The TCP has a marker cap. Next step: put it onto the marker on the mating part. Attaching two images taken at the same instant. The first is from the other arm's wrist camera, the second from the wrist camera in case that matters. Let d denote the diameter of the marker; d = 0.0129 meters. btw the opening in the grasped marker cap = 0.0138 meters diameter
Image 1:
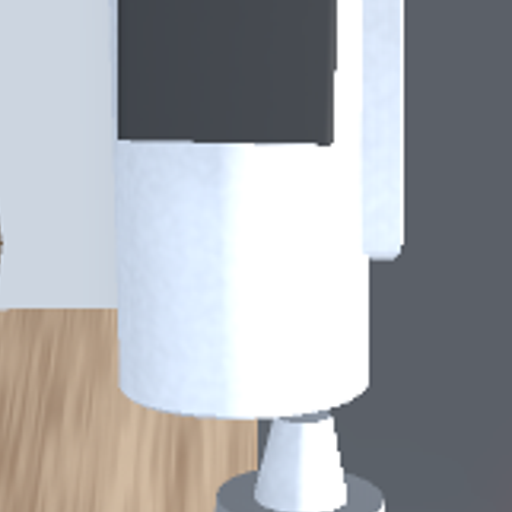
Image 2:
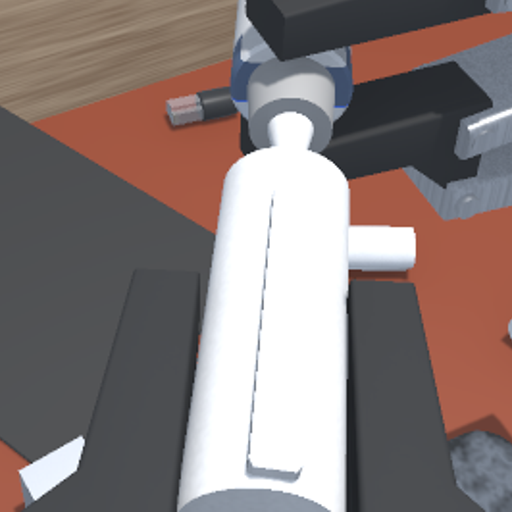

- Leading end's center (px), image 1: [244, 385]
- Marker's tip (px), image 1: [302, 414]
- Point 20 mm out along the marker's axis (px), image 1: [311, 127]
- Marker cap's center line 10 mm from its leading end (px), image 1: [241, 241]
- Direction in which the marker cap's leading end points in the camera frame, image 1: [0.01, 0.99, 0.16]
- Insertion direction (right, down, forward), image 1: [-0.03, 0.98, 0.20]
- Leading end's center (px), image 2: [286, 191]
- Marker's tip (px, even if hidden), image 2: [289, 159]
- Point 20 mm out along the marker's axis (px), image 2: [287, 273]
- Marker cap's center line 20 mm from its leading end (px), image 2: [276, 312]
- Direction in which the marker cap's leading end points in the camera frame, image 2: [0.04, -0.62, 0.79]
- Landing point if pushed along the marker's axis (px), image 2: [286, 181]
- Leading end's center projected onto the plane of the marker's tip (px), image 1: [243, 411]
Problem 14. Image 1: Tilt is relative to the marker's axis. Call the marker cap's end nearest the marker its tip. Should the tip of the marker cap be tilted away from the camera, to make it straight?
Yes
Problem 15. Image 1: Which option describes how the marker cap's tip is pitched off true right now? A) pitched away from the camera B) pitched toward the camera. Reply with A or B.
B
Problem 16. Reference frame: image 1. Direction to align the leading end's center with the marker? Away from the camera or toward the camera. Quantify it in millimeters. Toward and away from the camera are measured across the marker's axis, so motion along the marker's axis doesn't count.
0.2 mm toward
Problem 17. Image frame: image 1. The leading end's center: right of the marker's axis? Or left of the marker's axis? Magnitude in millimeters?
4.1 mm left
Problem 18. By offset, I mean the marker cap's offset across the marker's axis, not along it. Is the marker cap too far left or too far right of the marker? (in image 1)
left
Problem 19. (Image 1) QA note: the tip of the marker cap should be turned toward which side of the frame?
Left
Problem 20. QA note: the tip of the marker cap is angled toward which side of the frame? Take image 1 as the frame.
Right
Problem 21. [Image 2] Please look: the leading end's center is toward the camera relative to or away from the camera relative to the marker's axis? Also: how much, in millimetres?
4.1 mm away
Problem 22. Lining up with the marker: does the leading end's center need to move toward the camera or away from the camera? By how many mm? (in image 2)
4.1 mm toward
